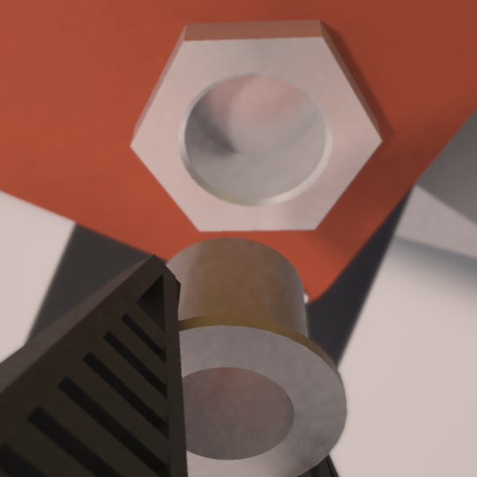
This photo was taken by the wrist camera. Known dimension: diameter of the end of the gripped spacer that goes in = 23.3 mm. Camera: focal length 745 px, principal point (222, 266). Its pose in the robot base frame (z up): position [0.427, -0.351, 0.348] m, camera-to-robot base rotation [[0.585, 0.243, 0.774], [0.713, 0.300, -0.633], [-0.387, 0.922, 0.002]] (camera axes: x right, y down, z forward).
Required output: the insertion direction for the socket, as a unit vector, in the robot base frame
[0.46, -0.65, -0.61]
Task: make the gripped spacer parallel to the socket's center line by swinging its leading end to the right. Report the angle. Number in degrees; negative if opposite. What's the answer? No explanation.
1
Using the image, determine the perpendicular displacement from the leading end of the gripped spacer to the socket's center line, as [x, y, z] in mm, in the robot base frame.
[0.5, 3.2, -3.0]
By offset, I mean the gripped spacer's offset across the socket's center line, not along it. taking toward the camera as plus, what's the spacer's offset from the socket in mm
-2.4 mm
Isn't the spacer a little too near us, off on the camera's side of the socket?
No
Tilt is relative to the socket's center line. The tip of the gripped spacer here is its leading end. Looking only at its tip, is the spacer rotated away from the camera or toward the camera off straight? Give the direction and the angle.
Away from the camera, 4°
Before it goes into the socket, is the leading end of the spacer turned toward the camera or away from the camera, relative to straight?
away
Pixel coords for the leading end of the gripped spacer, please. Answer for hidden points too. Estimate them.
(229, 298)
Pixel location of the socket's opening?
(254, 143)
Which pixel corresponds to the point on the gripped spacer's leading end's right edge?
(303, 299)
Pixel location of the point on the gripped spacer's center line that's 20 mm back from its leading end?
(227, 391)
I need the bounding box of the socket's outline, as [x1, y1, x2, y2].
[184, 78, 326, 201]
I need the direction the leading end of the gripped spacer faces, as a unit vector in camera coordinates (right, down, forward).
[0.02, -0.60, 0.80]
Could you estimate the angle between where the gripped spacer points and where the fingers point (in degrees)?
0 deg
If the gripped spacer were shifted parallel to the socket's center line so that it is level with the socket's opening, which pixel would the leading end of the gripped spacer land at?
(235, 153)
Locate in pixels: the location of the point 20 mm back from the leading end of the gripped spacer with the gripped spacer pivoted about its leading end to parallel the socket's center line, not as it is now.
(225, 397)
